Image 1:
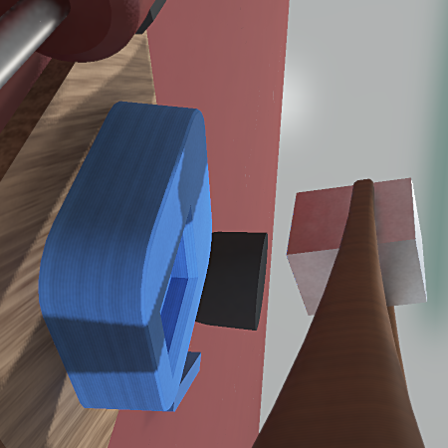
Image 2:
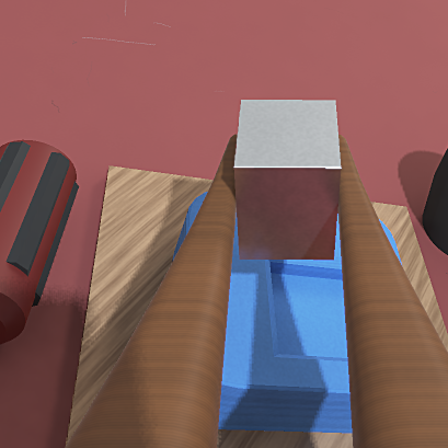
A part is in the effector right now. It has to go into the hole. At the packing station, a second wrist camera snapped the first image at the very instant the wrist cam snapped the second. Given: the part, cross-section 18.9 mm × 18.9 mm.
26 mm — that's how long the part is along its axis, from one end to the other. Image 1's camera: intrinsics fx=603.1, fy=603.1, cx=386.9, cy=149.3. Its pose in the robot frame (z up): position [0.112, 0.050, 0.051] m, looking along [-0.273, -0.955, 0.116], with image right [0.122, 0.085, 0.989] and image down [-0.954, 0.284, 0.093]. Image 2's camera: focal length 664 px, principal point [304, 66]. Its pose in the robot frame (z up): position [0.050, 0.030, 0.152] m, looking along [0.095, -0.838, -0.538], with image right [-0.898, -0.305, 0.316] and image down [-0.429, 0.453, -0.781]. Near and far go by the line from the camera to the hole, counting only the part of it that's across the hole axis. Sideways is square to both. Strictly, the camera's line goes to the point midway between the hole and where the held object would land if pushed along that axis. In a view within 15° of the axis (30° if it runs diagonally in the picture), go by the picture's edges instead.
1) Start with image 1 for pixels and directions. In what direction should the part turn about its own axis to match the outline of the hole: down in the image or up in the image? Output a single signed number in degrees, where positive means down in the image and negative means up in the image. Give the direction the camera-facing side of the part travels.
6

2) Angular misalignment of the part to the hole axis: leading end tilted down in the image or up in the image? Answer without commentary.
Down

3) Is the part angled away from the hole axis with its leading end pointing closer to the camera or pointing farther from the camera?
Farther

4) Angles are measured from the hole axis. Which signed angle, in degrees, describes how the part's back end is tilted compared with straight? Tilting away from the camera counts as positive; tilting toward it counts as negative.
-14°

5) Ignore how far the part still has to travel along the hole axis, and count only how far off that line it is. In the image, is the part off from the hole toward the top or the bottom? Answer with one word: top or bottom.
top

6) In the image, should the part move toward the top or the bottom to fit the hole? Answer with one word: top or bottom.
bottom

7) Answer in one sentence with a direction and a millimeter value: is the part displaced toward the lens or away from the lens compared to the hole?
It is displaced 15 mm toward the lens.

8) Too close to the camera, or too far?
Too close.
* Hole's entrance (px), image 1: [181, 291]
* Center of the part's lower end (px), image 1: [302, 253]
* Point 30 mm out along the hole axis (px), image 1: [310, 300]
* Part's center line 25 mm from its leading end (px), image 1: [415, 239]
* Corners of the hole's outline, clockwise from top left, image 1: [189, 217], [196, 278], [174, 367], [163, 308]
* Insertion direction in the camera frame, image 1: [-0.99, -0.09, -0.12]
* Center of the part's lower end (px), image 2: [287, 223]
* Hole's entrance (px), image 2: [325, 304]
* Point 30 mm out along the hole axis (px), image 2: [371, 222]
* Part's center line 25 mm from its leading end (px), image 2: [287, 134]
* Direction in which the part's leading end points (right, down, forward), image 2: [-0.02, 0.81, 0.59]
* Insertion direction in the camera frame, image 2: [-0.32, 0.78, 0.54]
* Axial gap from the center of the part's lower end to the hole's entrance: 27 mm
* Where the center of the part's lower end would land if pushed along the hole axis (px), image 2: [251, 299]
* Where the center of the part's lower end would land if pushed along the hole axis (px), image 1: [174, 243]

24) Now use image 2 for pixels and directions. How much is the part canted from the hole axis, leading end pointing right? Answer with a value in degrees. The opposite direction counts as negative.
15

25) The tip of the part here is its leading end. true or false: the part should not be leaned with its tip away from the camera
true

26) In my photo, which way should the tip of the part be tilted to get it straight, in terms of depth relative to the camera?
Toward the camera
